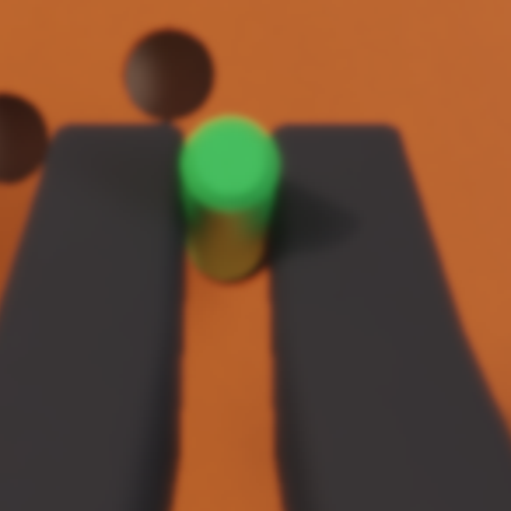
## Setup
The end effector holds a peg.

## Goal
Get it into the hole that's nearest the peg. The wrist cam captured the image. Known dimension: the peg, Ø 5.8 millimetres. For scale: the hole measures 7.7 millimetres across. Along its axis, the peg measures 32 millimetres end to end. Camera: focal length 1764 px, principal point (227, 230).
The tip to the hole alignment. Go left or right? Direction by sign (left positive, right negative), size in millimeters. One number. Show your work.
Tip at (224, 244), hole at (233, 240)
Gap along the axis ≈ 7.1 mm
Pushed straight in, it lands at (225, 239)
Its miss has a component of 8.1 px left
Scale that way ≈ 12.24 px/mm
Offset = 8.1 / 12.24 = 0.7 mm
So: -0.7

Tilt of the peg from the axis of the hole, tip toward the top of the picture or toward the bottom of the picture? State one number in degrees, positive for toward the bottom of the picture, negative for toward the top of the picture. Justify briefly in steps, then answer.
Tip at (224, 244)
30 mm back along its center line: (229, 168)
If it were straight, that would be at (224, 272)
The difference has a component of 103.3 px toward the top of the picture
At about 16.43 px/mm, that's 103.3 / 16.43 = 6.3 mm
Its back end leans asin(6.3 / 30) = 12° that way, so its tip points toward the bottom of the picture
So: 12

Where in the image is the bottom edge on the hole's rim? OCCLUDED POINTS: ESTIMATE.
(233, 287)

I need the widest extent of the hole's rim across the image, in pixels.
94

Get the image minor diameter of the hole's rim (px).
93

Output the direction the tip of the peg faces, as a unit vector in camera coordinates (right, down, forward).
[-0.01, 0.16, 0.99]

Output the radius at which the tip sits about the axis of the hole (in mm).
0.7

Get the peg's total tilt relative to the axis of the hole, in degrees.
12
